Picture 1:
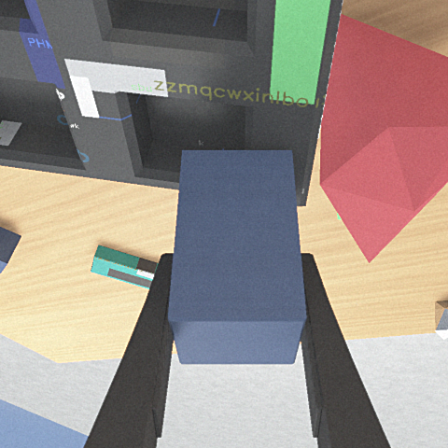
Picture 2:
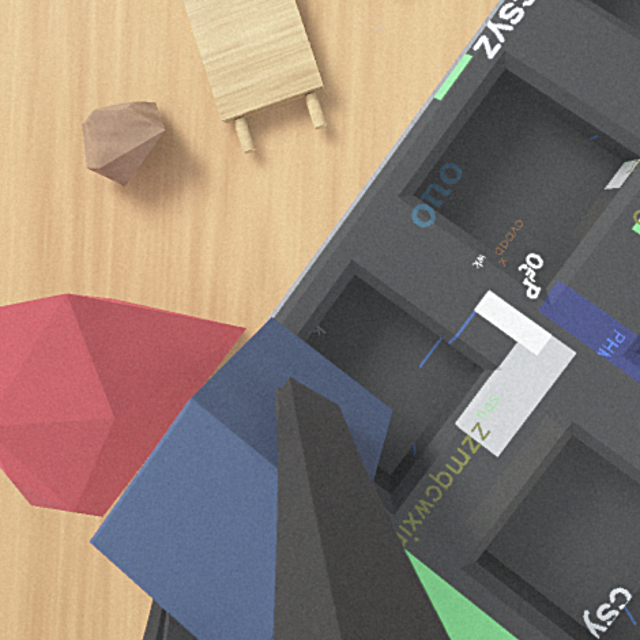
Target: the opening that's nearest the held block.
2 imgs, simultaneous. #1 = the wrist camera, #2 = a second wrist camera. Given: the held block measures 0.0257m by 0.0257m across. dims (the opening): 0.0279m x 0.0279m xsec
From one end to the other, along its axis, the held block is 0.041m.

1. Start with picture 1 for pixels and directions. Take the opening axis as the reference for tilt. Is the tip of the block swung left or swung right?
It's swung left.

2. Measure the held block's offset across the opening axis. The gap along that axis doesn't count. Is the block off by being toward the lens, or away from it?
Away from the lens, 5.9 mm.

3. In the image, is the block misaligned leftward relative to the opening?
No

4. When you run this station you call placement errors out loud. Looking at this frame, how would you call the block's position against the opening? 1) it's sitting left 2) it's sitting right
2
